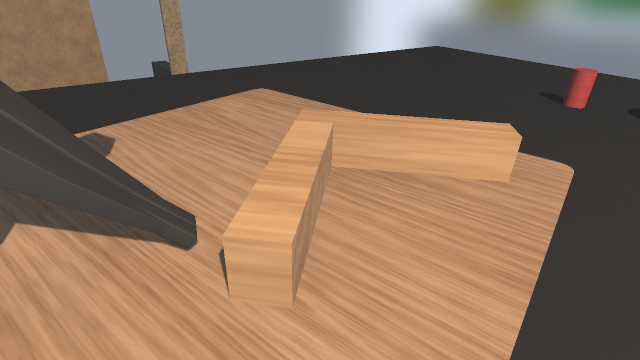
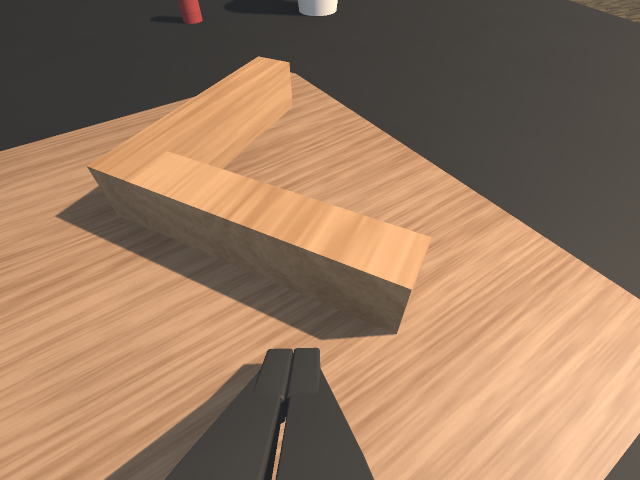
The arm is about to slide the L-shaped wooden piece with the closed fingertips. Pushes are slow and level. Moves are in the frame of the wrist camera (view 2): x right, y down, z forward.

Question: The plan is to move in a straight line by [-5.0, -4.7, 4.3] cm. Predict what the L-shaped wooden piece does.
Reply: It slides along with almost no turn.

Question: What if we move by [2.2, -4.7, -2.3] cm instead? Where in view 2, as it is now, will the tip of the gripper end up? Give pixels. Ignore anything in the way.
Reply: [361, 228]

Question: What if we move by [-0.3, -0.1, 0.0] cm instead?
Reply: [285, 356]

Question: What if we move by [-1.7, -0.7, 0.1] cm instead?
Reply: [249, 337]
